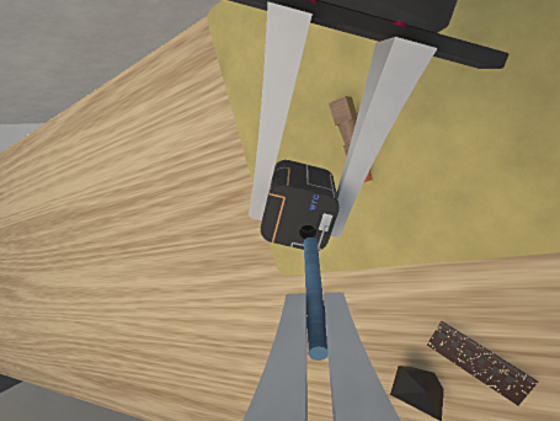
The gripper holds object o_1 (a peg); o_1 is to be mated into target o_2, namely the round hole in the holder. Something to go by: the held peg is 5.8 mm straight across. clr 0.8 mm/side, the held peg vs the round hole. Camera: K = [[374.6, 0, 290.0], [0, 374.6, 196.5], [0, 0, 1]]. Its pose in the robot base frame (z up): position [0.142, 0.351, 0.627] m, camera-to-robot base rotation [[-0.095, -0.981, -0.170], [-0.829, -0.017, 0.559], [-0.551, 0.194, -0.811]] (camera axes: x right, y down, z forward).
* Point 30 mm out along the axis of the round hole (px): [308, 274]

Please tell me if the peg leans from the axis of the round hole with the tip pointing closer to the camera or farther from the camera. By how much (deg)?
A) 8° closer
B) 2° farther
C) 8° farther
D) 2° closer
D
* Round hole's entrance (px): [307, 232]

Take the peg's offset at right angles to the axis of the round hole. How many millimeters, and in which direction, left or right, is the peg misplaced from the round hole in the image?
1.0 mm, right

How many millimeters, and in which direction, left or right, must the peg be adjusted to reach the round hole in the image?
1.0 mm, left

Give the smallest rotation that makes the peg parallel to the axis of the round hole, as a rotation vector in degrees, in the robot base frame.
[-1, 2, 1]
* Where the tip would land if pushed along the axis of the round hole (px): [310, 229]
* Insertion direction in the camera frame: [0.03, -0.43, 0.90]
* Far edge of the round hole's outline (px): [308, 239]
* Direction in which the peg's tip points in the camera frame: [0.01, -0.47, 0.88]
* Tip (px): [310, 243]
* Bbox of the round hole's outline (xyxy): [299, 225, 316, 239]

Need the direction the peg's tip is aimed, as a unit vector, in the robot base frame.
[0.31, 0.50, -0.81]

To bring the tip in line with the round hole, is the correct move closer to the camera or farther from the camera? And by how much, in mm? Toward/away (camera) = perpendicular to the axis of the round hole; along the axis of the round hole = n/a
Farther, 1.5 mm

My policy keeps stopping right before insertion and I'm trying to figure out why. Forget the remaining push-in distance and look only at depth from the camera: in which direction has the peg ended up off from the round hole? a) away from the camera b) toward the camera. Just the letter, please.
b
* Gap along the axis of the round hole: 10.9 mm
